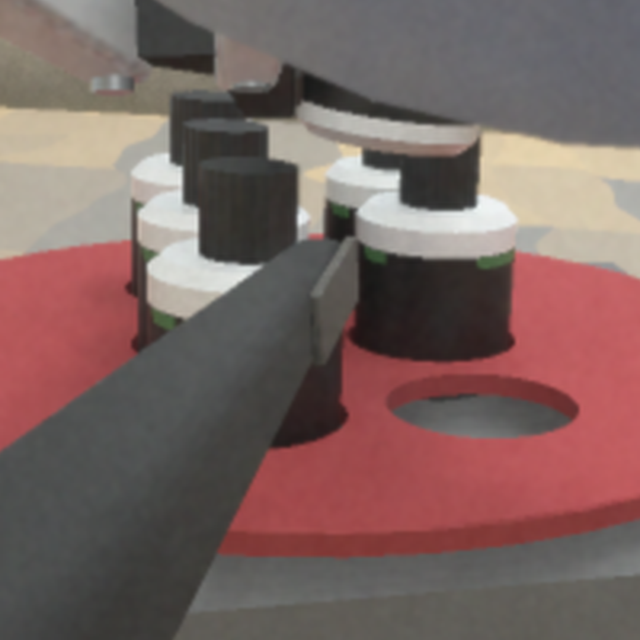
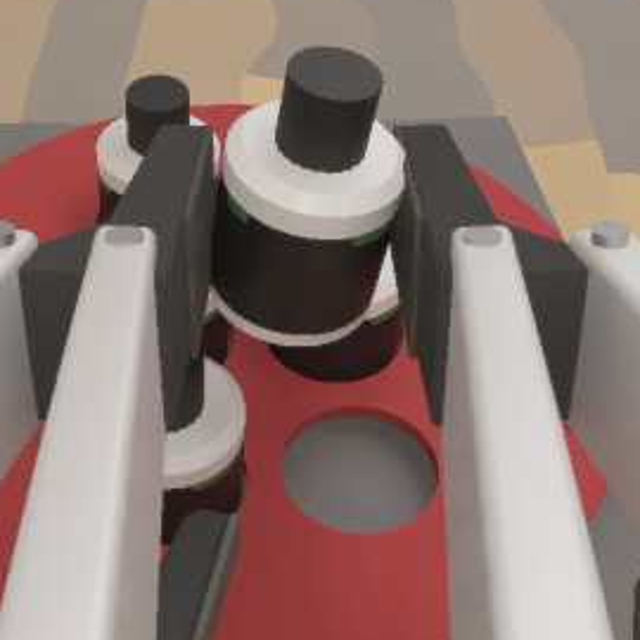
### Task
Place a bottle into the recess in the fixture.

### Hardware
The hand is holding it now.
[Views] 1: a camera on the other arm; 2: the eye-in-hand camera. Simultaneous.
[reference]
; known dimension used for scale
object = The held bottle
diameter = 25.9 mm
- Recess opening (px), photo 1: (483, 404)
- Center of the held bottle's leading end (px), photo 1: (385, 139)
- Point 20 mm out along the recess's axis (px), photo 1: (490, 270)
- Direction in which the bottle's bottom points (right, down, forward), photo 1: [-0.16, 0.97, 0.20]
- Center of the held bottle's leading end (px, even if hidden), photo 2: (287, 292)
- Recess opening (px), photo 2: (360, 467)
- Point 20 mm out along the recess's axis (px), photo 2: (373, 401)
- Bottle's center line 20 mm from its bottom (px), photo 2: (308, 198)
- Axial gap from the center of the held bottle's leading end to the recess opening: 36.8 mm
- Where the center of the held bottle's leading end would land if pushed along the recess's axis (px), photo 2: (275, 427)
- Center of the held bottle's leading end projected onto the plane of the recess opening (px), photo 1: (375, 385)

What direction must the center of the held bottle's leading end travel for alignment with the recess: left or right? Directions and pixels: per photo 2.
Right

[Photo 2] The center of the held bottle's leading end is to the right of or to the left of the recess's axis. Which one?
Left

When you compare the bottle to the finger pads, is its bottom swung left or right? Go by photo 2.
Left

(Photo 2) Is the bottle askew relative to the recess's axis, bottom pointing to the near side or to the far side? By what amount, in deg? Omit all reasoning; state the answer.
1° to the near side

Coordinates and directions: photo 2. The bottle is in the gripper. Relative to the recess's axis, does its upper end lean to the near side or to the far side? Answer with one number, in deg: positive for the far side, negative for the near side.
1

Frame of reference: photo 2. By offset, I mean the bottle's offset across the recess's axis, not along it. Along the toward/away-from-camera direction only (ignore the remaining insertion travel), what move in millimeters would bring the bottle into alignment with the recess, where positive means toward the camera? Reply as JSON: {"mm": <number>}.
{"mm": 6.5}

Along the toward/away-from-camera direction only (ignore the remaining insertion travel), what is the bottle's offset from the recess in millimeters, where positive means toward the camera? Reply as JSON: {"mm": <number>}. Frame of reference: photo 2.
{"mm": -6.5}

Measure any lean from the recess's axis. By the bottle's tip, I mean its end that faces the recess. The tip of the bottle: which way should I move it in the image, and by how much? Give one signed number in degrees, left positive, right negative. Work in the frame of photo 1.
-5°

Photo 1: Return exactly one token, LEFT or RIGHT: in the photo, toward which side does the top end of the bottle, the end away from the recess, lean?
RIGHT
